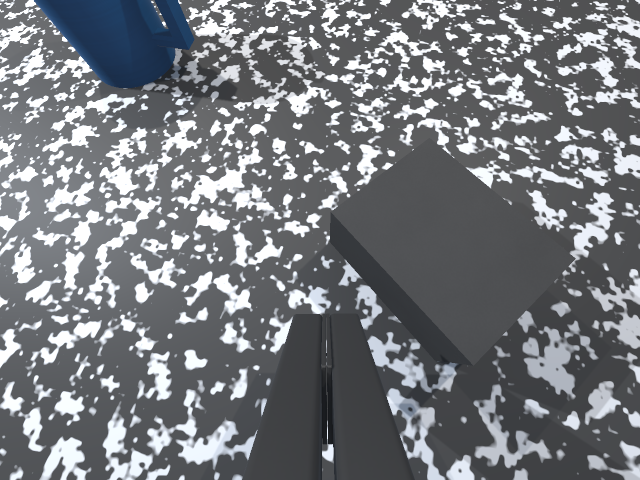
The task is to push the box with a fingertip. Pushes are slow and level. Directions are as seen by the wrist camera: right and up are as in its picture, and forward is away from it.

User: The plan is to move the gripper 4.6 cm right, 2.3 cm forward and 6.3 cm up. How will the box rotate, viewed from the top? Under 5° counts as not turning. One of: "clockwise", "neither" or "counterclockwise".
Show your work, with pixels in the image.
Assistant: The push goes from (326, 339) to (413, 203).
In the image, it goes mostly up.
The center of mass is at (432, 248). Projected to the push's height, it's at (444, 238).
The push's line passes left of the center of mass.
Pushing up, left of the center of mass, turns it clockwise.
Answer: clockwise

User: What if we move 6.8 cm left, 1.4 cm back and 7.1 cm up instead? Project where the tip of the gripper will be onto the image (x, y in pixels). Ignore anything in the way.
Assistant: (149, 167)

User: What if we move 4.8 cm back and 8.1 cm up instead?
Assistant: (330, 99)
